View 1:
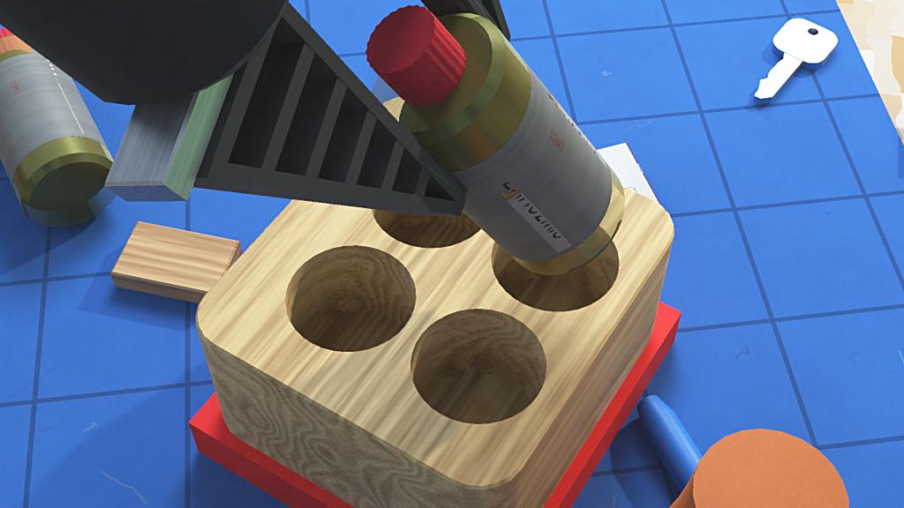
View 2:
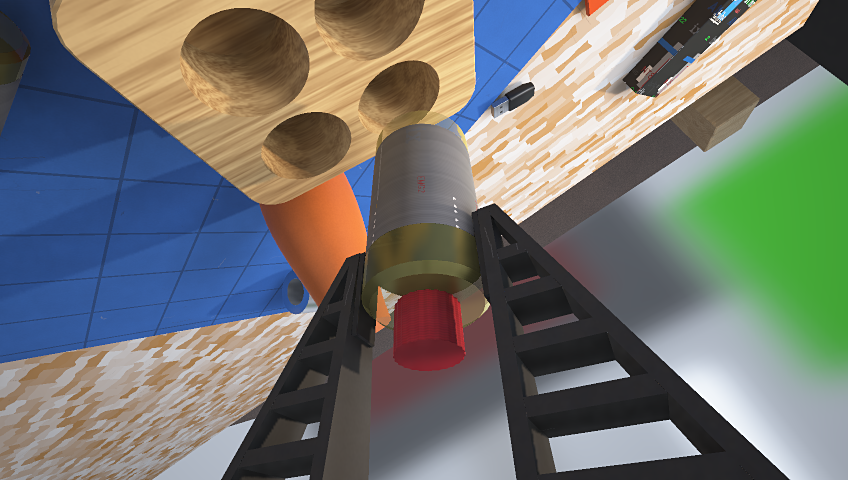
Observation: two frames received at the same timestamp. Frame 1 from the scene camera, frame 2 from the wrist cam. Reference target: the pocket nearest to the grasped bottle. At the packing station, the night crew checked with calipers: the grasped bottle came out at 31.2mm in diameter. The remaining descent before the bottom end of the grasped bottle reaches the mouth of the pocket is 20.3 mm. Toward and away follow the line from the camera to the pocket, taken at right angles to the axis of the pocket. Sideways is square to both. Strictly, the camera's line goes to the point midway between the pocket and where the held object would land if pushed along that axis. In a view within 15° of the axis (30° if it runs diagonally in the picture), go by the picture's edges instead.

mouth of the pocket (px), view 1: (555, 259)
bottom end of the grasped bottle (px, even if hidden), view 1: (566, 218)
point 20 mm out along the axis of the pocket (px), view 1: (560, 208)
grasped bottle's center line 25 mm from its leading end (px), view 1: (519, 167)
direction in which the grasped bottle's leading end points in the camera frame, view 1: [0.49, 0.43, 0.76]
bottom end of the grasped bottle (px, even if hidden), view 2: (421, 148)
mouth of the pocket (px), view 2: (400, 100)
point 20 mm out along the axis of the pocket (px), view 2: (425, 140)
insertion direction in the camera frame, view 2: [-0.45, -0.81, 0.38]
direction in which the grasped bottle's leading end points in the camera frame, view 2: [-0.03, -0.75, 0.67]
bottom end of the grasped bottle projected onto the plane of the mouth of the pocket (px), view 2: (396, 109)
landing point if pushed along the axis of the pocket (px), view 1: (561, 269)

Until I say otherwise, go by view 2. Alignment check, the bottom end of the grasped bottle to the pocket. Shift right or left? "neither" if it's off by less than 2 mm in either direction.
right

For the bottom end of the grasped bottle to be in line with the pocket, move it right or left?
right

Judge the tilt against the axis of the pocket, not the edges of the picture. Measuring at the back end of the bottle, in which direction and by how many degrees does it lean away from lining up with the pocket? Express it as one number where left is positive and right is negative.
+17°

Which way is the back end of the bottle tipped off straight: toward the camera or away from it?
The back end is tipped toward the camera.

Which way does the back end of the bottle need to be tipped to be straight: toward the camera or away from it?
The back end needs to be tipped away from the camera.

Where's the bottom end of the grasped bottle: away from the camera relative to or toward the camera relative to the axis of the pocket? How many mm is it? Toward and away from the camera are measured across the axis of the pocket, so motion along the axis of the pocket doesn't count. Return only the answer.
2 mm away

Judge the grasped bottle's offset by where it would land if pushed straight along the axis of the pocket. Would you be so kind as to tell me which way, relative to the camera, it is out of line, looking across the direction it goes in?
Away from the camera

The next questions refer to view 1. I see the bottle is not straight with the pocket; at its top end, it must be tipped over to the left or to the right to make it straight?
It must be tipped to the right.
